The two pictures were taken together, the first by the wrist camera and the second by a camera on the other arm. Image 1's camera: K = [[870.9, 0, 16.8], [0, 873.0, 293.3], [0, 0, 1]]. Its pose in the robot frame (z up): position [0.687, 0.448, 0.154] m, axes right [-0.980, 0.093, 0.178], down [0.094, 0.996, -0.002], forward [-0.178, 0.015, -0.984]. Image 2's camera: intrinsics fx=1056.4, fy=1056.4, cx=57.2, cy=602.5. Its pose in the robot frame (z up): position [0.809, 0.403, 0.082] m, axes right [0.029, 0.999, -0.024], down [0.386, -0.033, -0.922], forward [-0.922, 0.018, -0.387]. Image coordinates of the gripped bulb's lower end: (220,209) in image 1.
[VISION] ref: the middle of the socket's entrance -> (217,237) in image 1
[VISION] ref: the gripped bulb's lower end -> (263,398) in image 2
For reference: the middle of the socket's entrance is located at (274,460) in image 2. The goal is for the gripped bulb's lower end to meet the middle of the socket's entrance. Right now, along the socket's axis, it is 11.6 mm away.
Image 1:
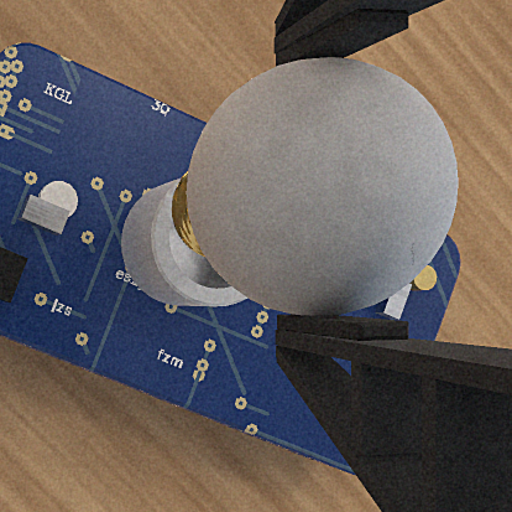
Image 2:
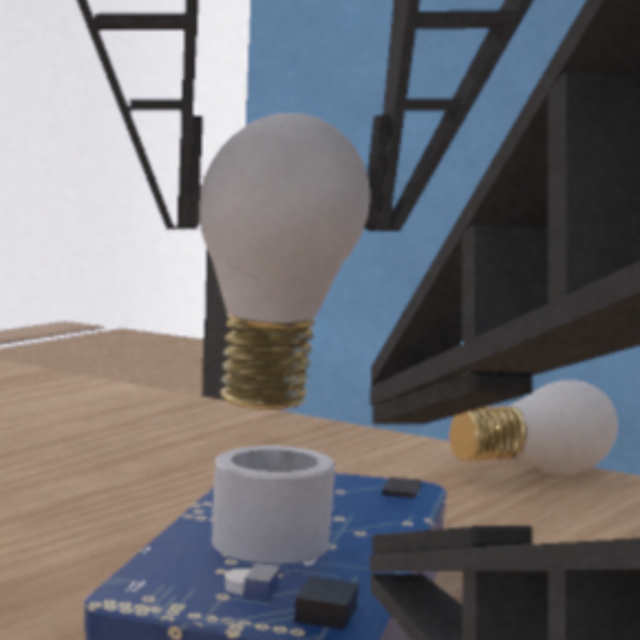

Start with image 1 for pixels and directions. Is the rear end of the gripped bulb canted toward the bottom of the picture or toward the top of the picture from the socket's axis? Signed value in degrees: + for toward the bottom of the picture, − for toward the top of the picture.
1
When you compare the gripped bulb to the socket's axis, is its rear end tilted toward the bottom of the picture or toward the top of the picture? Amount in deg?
Down, 1°
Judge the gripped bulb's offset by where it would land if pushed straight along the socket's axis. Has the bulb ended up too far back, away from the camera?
No
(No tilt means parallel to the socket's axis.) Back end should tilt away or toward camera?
away
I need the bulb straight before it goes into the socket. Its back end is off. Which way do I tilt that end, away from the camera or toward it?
Away from the camera.
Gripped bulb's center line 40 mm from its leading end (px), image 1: (367,178)
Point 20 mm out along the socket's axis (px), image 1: (283,227)
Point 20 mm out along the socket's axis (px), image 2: (281,341)
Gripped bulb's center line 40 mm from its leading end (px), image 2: (289,129)
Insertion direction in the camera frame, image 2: [0.02, 0.92, 0.39]
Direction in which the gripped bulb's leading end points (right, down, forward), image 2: [0.00, 0.88, 0.47]
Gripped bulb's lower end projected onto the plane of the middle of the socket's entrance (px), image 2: (259,467)
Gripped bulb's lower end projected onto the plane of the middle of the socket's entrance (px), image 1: (188,216)
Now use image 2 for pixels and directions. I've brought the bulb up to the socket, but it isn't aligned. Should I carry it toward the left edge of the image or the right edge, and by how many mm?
The right edge, 2.4 mm
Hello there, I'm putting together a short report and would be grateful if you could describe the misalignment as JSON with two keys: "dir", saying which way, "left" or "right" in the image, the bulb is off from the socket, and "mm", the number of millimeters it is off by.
{"dir": "left", "mm": 2.4}
